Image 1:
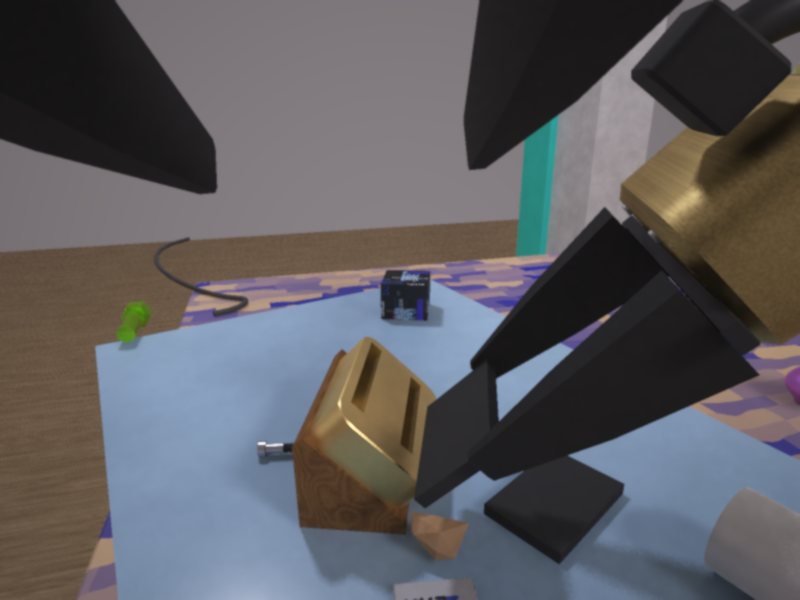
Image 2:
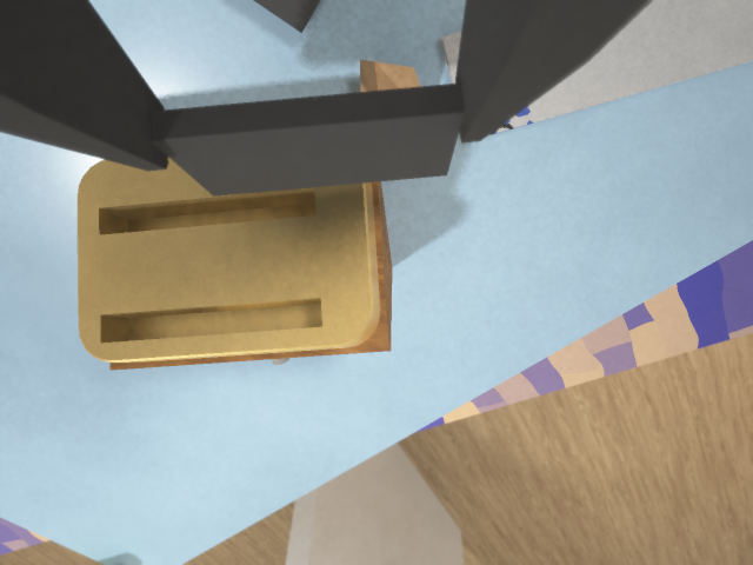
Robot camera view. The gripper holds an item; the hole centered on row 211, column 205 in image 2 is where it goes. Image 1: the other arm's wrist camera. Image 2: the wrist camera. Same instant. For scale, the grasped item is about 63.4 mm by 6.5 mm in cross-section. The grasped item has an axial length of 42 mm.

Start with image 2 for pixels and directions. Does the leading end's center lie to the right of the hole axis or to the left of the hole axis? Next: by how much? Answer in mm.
38.2 mm right
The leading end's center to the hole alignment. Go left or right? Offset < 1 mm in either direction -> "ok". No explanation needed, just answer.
Left
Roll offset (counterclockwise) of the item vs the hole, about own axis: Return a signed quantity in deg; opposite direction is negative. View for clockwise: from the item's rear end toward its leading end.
1
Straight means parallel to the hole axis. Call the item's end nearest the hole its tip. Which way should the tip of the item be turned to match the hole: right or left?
Right
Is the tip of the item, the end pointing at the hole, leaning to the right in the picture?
No
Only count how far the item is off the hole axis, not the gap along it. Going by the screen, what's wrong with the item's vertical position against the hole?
It's high
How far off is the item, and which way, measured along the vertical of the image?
7.1 mm toward the top
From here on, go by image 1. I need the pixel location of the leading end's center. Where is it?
(425, 452)
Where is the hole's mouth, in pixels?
(411, 411)
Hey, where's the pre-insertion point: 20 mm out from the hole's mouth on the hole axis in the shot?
(437, 389)
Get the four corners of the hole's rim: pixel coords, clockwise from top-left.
(410, 376), (420, 385), (412, 454), (400, 444)
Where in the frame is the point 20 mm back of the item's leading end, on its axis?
(456, 429)
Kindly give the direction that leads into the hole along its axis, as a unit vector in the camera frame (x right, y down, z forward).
[-0.68, 0.66, 0.32]
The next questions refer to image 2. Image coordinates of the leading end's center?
(329, 174)
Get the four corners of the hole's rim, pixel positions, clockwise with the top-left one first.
(98, 208), (314, 187), (316, 215), (99, 235)
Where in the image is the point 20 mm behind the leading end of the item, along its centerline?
(319, 149)
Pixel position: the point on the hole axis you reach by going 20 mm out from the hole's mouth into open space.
(175, 193)
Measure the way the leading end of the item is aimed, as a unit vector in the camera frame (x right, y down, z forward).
[0.03, 0.11, 0.99]
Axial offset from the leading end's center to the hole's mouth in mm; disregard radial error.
9.4 mm
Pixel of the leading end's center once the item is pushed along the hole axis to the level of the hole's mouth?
(335, 184)
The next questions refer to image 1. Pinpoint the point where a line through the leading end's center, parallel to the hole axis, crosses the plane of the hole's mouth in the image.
(412, 463)
